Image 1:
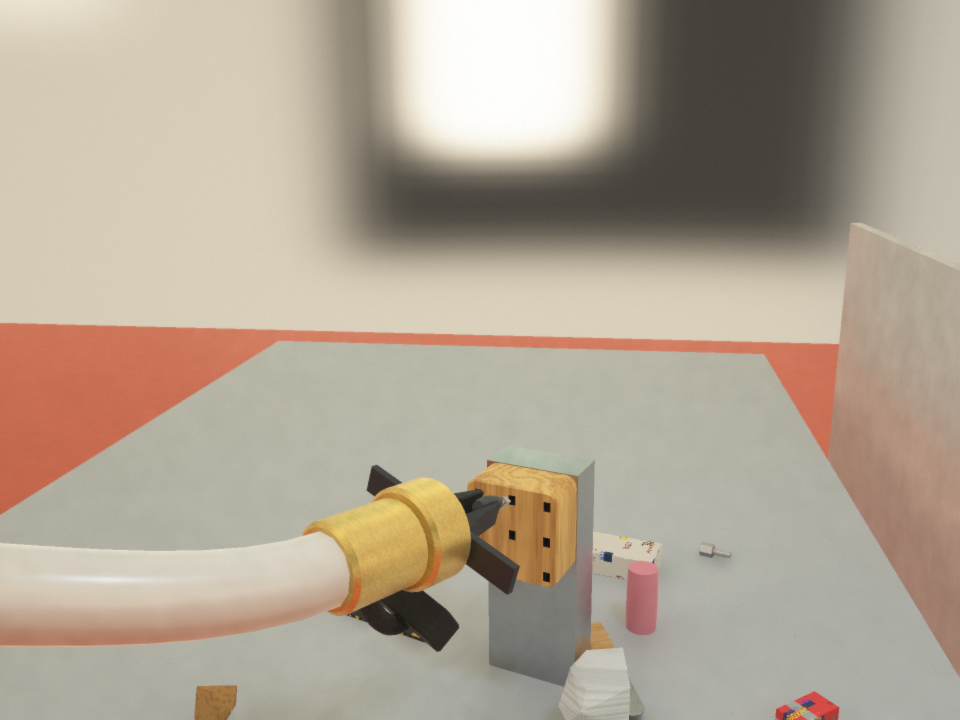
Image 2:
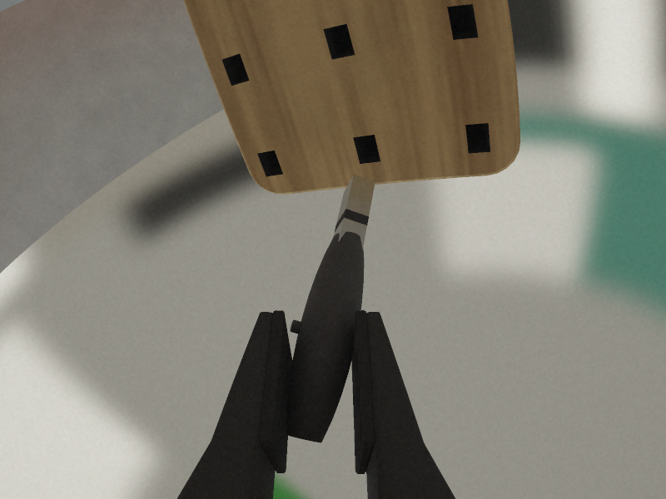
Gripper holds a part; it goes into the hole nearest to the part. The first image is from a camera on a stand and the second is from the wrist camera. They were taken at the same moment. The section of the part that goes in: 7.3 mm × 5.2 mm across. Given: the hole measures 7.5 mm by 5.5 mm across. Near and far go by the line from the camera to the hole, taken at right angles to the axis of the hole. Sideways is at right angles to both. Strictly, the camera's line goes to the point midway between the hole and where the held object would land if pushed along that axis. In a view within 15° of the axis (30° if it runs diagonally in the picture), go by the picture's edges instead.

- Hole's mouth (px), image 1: (512, 500)
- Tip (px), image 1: (505, 502)
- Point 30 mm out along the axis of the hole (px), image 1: (494, 515)
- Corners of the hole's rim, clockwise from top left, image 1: (508, 495), (515, 496), (515, 505), (508, 504)
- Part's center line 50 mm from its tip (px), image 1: (480, 505)
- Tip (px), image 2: (359, 186)
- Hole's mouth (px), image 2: (367, 149)
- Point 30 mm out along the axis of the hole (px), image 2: (340, 214)
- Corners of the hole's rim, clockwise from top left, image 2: (353, 137), (374, 135), (380, 161), (360, 163)
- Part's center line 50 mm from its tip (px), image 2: (311, 404)
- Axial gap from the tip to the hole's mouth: 12.5 mm
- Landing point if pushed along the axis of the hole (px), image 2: (368, 162)
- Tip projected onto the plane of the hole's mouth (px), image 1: (512, 496)
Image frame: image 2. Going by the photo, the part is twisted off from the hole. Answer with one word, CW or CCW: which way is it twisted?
CW
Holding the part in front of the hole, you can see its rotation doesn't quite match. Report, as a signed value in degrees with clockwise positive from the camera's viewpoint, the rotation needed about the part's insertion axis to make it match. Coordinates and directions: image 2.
-36 degrees
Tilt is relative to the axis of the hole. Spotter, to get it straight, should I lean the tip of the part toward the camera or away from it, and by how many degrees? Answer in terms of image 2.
Away from the camera, 19°
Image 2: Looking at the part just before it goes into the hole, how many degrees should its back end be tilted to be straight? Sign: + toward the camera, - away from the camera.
+19°
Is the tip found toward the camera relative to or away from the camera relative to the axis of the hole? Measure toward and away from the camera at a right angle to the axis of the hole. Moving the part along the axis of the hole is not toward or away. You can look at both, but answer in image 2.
Away
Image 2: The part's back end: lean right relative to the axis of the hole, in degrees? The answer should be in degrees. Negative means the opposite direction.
7
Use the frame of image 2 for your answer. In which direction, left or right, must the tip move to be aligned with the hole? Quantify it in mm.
Left, 1.5 mm
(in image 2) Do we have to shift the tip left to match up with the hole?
Yes
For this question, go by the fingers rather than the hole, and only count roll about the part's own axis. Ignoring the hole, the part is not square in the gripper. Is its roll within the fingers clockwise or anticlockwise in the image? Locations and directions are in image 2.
Clockwise
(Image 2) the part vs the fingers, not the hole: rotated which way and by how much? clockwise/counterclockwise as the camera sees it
clockwise, 17°
